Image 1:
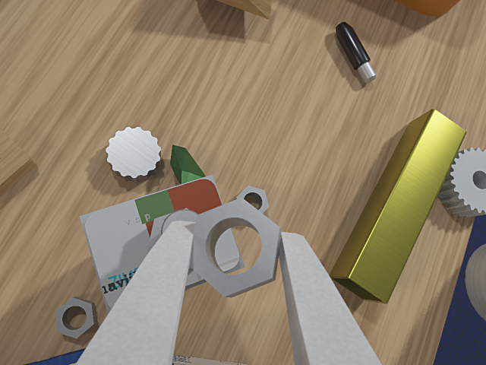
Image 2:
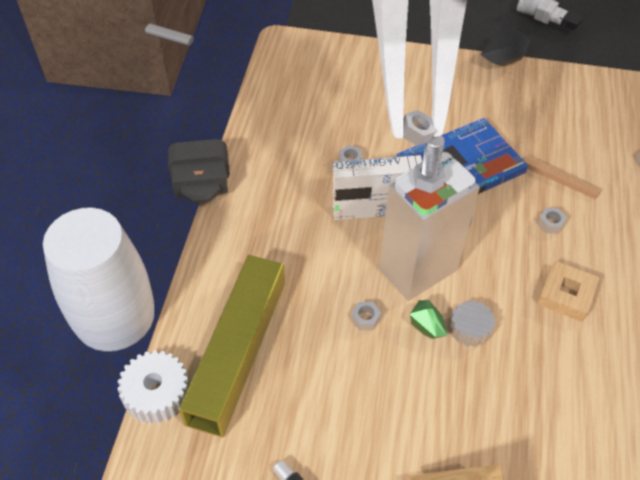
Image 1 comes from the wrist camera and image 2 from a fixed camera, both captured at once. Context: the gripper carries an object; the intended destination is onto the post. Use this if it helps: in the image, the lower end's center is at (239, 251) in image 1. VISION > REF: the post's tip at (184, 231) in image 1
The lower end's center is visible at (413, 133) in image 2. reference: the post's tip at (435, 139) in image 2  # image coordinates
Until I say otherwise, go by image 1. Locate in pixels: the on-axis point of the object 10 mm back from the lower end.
(233, 245)
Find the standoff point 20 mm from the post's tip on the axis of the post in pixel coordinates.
(188, 222)
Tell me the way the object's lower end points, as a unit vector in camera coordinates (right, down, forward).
[0.14, 0.30, 0.94]
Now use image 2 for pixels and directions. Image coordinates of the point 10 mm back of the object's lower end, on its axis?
(420, 122)
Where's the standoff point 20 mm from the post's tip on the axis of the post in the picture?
(439, 117)
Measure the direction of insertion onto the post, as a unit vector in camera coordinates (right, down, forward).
[-0.01, 0.58, 0.81]
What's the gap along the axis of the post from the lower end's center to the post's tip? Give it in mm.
4.6 mm
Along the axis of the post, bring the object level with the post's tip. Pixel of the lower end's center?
(413, 138)
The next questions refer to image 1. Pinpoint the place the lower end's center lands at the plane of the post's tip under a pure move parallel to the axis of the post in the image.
(236, 252)
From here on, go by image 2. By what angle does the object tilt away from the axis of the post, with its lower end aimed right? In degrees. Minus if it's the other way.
-18.8
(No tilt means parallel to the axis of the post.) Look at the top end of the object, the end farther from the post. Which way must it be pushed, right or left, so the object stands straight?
Left
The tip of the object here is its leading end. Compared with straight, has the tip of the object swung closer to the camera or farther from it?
closer
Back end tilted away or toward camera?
away
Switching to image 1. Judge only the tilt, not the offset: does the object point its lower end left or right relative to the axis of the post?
right
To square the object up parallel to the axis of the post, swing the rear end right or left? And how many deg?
18.8° right
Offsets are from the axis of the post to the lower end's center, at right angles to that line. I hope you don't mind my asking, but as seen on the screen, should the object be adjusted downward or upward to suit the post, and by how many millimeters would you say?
Upward, 5.0 mm
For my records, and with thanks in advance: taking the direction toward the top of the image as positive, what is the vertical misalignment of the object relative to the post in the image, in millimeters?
-5.0 mm
